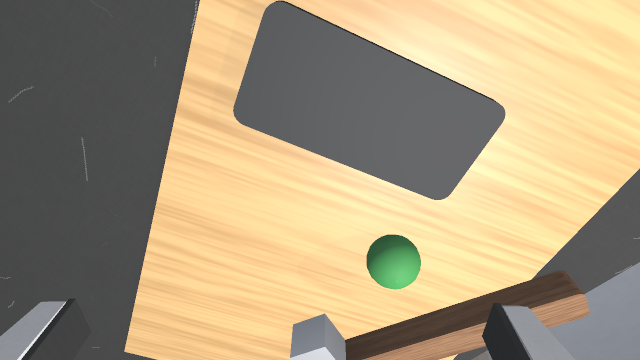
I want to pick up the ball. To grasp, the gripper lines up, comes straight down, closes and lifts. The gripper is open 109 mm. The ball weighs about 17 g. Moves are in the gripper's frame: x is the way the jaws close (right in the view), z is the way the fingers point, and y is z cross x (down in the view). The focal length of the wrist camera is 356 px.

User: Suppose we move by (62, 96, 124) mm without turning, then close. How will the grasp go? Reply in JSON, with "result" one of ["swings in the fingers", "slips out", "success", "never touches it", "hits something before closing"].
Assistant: {"result": "success"}

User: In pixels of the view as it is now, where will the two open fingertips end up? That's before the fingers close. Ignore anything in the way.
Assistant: (318, 263) and (473, 264)

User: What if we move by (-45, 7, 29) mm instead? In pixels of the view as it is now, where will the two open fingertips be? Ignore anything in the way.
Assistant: (13, 257) and (321, 260)

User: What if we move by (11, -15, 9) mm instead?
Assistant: (125, 250) and (529, 253)

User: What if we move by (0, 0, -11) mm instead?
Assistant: (59, 351) and (504, 356)
